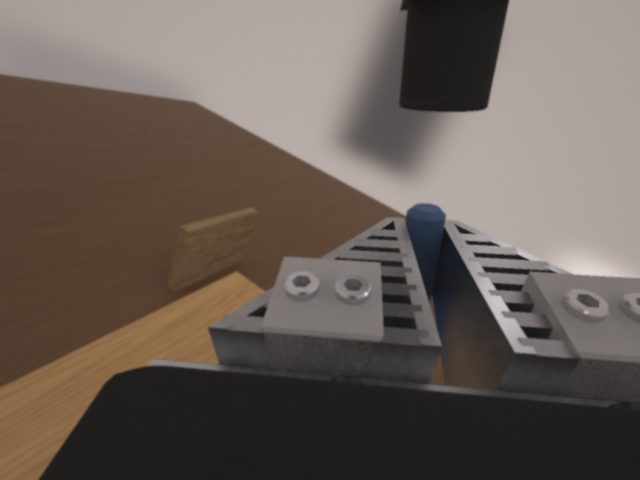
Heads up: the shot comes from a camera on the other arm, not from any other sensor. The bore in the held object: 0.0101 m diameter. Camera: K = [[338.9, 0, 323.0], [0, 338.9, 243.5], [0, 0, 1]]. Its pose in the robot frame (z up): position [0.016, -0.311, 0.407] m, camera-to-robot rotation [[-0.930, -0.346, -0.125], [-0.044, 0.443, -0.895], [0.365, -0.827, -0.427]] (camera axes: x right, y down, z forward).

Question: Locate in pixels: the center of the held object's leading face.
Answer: (441, 107)

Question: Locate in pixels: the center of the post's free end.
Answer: (427, 207)

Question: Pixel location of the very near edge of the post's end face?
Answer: (426, 211)

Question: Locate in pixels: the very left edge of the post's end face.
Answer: (413, 206)

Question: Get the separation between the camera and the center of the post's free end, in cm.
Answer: 8.6 cm

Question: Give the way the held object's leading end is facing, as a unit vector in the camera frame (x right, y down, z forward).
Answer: [0.01, 0.89, 0.47]

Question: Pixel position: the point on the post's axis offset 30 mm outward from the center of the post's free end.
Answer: (448, 68)

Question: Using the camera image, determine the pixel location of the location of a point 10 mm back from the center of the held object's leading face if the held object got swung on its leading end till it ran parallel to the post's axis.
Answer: (450, 50)

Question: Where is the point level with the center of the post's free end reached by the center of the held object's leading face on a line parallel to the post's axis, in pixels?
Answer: (425, 213)

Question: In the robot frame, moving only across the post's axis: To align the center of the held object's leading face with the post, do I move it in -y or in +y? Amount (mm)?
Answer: 4.3 mm -y

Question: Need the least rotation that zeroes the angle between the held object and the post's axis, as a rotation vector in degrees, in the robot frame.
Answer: [1, -1, -1]

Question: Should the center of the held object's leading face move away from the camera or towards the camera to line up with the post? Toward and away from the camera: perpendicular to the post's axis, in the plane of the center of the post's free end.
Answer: Away

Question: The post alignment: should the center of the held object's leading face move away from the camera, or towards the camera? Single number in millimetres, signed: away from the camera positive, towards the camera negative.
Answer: 4.5

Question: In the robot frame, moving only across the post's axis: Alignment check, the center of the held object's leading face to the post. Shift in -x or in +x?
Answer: -x

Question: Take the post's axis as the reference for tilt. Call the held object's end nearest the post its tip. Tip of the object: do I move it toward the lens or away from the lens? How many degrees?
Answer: Toward the lens, 2°

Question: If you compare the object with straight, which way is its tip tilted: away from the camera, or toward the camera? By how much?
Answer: Away from the camera, 2 degrees

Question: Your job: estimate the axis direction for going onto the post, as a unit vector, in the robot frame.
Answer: [-0.36, 0.00, -0.93]

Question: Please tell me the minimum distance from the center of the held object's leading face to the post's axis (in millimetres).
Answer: 4.5
